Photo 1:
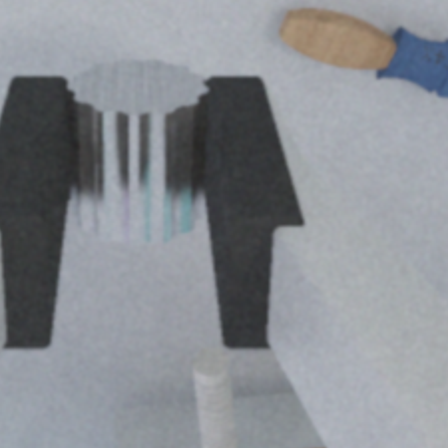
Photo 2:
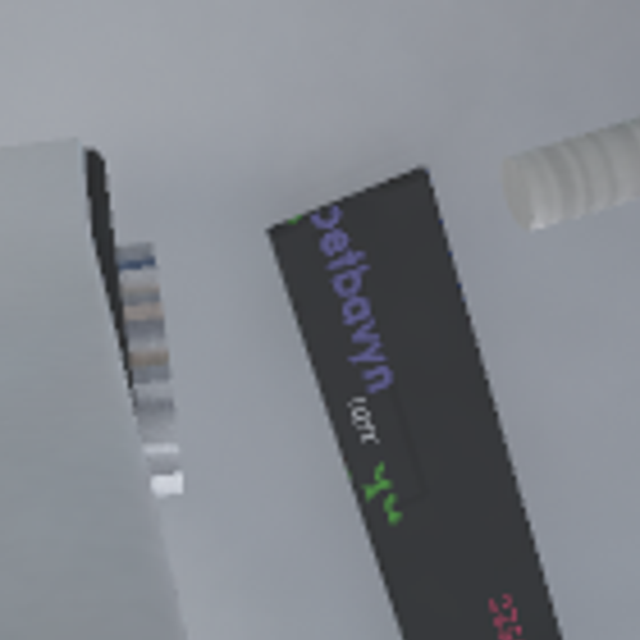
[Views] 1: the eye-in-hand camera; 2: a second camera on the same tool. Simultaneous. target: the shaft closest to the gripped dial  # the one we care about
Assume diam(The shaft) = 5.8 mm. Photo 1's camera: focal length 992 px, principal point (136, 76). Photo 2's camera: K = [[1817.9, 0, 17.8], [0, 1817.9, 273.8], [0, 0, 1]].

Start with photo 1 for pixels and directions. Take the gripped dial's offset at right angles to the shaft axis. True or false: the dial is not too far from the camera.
False
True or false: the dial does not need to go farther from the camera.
True
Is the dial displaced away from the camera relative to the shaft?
Yes
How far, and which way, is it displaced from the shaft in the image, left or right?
8 mm left
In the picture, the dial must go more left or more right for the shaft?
More right
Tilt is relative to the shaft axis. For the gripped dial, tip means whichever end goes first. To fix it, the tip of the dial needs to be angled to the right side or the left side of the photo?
It needs to be angled to the right side.
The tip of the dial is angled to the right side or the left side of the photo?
It is angled to the left side.
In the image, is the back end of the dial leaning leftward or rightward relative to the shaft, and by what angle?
Rightward, 7°
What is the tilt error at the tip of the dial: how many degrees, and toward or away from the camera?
9° toward the camera
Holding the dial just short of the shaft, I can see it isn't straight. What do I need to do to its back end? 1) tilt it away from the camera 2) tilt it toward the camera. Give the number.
2
